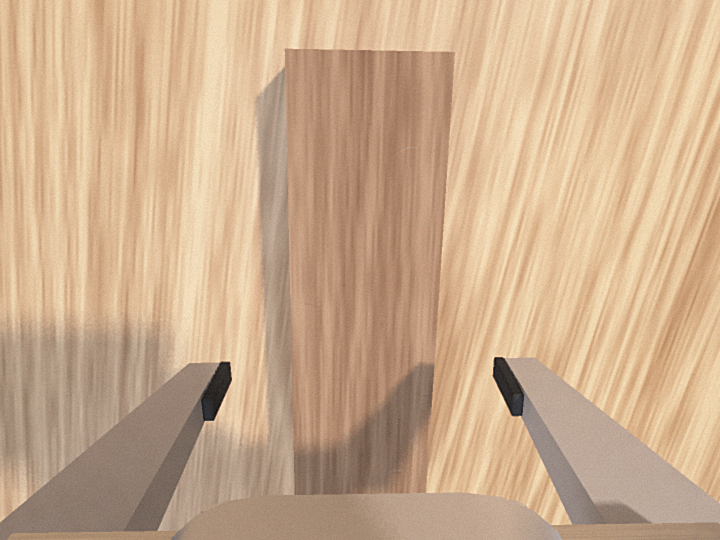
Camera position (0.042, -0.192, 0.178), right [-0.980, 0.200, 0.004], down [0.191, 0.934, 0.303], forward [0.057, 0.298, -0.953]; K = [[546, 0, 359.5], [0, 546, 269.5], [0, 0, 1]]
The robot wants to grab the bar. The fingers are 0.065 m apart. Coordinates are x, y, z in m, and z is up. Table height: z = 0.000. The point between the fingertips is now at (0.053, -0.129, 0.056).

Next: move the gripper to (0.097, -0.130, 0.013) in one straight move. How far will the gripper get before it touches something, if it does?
About 0.044 m

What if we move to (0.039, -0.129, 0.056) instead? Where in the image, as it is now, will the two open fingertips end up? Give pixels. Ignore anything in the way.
(287, 359) and (550, 355)

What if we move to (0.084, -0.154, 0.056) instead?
(80, 301) and (353, 296)

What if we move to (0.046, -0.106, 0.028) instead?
(294, 384) and (504, 381)

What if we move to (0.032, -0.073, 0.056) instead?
(360, 533) and (595, 529)

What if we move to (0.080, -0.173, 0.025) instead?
(121, 196) and (352, 193)
